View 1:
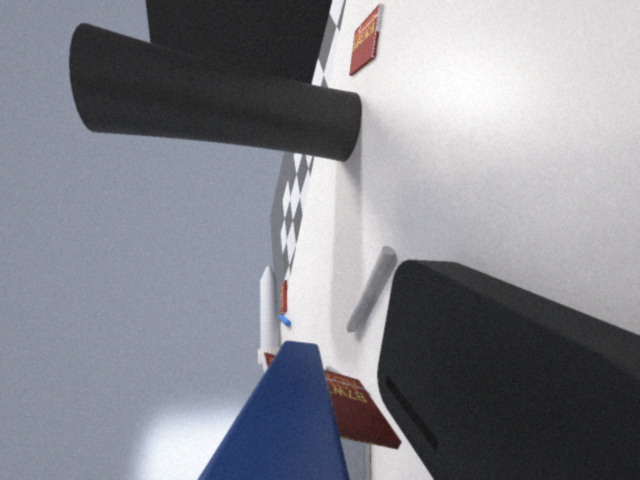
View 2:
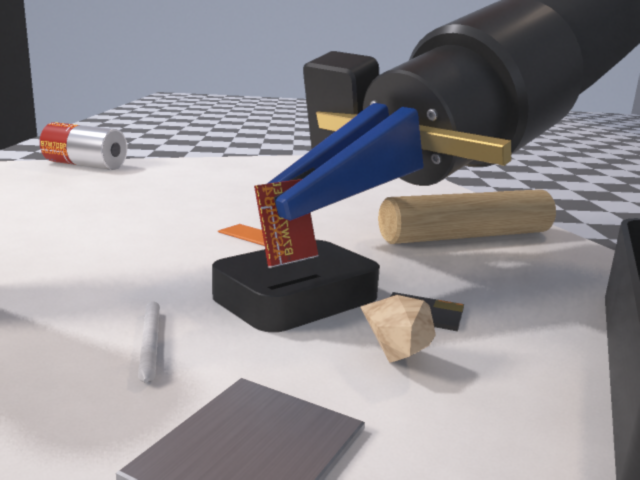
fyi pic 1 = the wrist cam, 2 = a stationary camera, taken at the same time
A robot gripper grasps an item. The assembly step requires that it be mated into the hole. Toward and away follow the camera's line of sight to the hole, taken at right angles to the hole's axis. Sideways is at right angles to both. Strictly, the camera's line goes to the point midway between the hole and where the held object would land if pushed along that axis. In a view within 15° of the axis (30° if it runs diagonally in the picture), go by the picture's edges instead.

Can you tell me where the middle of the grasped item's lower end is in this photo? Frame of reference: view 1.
[376, 410]
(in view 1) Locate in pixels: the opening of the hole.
[408, 408]
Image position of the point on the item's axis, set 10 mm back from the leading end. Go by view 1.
[346, 402]
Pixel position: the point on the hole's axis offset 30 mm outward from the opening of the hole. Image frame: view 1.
[302, 420]
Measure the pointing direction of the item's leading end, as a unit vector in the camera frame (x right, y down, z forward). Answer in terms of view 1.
[0.85, 0.39, 0.35]
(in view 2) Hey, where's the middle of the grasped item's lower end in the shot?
[294, 261]
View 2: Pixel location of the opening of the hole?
[294, 281]
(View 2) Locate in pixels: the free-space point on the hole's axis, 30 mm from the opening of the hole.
[297, 210]
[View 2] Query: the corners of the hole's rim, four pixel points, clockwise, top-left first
[266, 287], [316, 274], [321, 276], [271, 289]
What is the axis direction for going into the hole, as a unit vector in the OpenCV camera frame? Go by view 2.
[-0.05, 0.95, 0.32]
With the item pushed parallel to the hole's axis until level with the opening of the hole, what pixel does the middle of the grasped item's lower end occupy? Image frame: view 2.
[293, 282]
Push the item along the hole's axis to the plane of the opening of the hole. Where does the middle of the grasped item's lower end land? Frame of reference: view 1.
[405, 406]
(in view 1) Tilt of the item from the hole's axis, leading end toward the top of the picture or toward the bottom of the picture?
Down
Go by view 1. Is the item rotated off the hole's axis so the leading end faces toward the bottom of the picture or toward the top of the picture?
Down
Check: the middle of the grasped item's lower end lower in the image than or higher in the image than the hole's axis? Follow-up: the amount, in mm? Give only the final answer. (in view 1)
Higher, 0.4 mm
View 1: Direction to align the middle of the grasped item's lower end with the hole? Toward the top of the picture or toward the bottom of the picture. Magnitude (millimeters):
Down, 0.4 mm
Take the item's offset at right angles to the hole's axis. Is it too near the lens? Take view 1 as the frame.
No
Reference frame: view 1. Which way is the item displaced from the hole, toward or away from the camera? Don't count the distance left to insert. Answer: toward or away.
away
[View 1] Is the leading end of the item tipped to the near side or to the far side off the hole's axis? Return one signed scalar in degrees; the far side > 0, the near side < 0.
14
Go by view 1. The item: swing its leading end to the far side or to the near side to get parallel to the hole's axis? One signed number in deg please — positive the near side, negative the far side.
14
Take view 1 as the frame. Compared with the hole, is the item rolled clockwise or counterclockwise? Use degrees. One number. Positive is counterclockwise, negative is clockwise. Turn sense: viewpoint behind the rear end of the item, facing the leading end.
2
